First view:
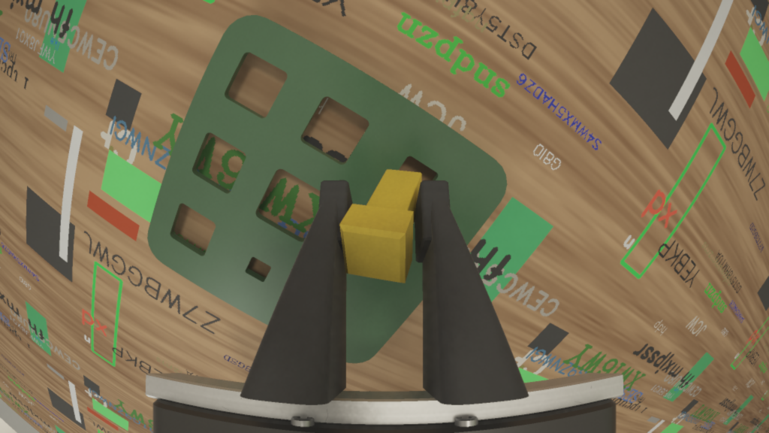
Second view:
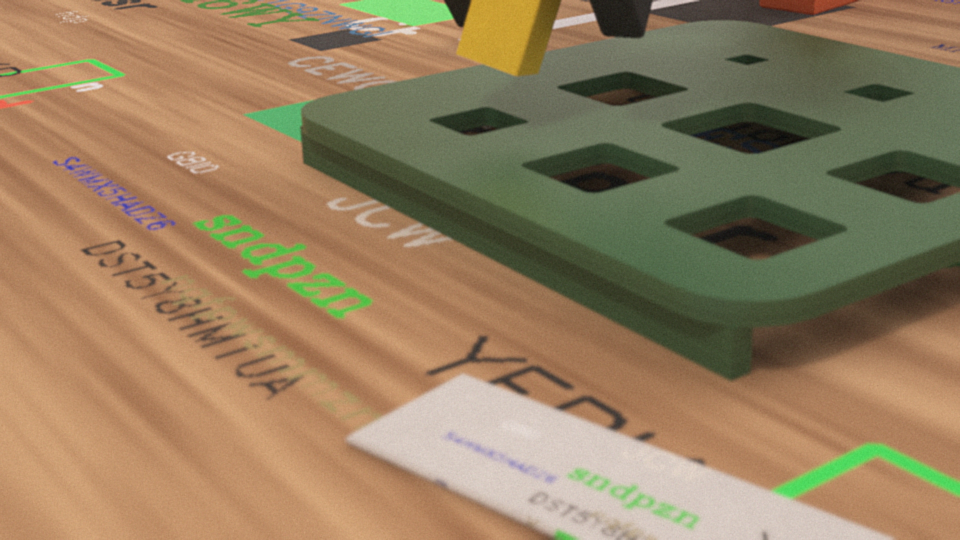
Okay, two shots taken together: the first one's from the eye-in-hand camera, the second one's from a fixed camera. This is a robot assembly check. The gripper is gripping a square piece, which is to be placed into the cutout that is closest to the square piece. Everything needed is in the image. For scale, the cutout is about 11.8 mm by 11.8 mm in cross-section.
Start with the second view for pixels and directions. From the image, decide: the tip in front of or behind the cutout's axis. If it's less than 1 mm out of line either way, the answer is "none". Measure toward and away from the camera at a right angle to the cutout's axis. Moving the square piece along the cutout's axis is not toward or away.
in front
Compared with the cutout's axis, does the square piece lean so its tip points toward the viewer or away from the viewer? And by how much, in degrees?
6° toward
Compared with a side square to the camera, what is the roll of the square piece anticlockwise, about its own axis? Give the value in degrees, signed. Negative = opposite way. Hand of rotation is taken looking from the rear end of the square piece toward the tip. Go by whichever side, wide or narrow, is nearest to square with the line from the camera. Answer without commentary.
-19
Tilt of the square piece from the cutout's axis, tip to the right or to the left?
left
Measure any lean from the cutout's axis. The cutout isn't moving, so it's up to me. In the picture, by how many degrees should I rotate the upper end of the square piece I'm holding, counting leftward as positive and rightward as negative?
19°
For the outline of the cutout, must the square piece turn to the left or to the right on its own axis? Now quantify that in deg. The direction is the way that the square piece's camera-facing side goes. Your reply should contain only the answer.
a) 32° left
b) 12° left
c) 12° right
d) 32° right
a
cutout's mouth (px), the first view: [414, 179]
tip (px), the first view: [403, 186]
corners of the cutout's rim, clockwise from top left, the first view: [408, 154], [439, 174], [418, 203], [388, 185]
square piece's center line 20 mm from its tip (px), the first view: [386, 226]
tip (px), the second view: [497, 63]
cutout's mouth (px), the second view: [478, 120]
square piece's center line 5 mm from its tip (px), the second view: [507, 32]
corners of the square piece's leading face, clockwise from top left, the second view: [454, 53], [479, 52], [539, 73], [517, 76]
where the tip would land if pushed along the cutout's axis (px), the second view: [499, 124]
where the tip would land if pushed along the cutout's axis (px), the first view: [402, 177]
